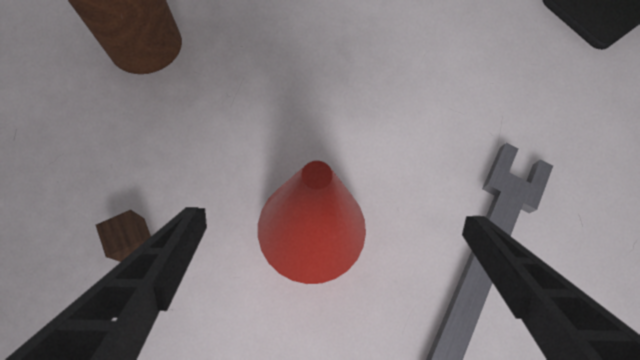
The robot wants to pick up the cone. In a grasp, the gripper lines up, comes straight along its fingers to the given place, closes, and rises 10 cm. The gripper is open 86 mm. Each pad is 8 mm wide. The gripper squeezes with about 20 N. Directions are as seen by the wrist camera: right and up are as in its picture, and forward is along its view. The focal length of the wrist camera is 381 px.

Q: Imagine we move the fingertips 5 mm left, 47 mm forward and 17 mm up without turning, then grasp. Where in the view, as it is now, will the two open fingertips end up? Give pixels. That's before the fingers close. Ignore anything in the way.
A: [226, 170] and [413, 176]

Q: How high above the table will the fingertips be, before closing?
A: 95 mm

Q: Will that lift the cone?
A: Yes

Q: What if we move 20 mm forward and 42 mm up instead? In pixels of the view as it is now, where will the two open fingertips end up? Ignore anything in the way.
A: [222, 102] and [443, 110]

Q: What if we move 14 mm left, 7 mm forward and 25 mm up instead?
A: [173, 143] and [417, 152]

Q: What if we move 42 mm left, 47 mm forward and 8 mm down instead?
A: [145, 223] and [333, 229]

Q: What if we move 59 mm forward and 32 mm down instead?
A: [242, 271] and [418, 275]

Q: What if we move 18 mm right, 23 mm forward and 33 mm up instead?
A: [271, 128] and [488, 136]

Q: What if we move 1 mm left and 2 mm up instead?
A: [203, 210] and [460, 218]

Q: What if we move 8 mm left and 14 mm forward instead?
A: [194, 214] and [427, 220]

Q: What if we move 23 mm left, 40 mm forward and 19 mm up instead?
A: [180, 165] and [377, 171]
